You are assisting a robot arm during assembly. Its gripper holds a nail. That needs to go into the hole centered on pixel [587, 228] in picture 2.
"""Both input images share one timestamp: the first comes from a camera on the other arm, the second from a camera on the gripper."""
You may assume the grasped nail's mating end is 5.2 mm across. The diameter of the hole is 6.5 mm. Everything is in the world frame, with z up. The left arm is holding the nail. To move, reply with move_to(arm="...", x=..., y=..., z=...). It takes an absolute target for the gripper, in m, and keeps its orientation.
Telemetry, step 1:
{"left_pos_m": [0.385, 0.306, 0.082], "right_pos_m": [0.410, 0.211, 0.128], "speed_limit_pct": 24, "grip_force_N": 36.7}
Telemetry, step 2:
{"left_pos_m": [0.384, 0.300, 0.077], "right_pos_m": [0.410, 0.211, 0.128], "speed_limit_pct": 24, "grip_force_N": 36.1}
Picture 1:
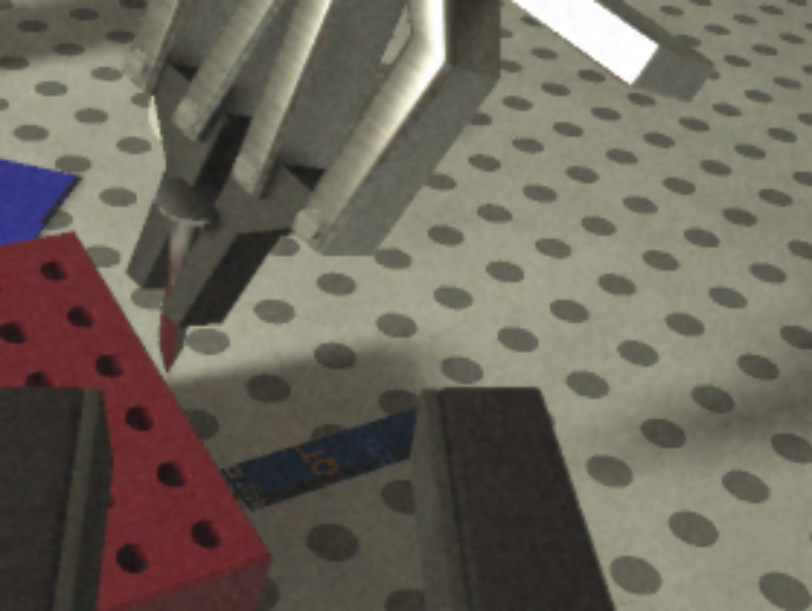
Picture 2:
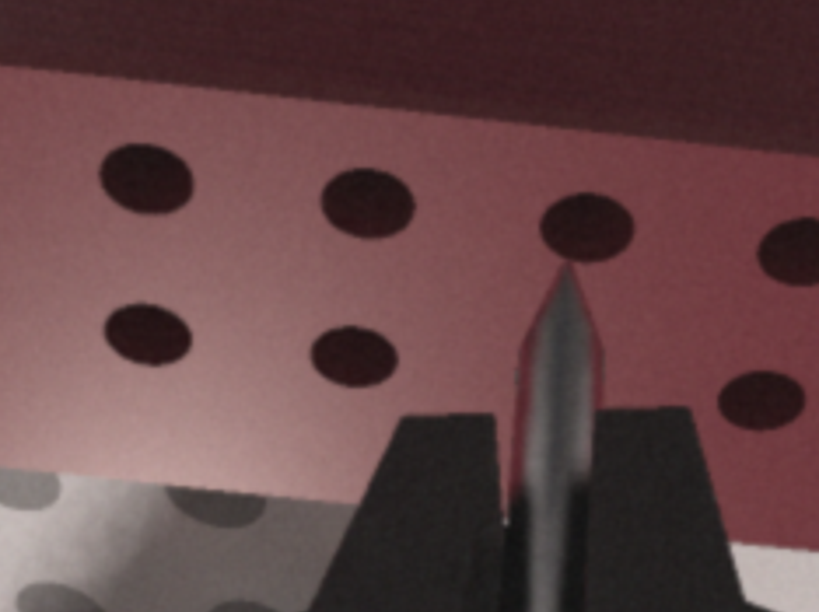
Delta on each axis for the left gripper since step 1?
[-0.001, -0.006, -0.005]
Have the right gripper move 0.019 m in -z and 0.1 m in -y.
move_to(arm="right", x=0.410, y=0.111, z=0.109)
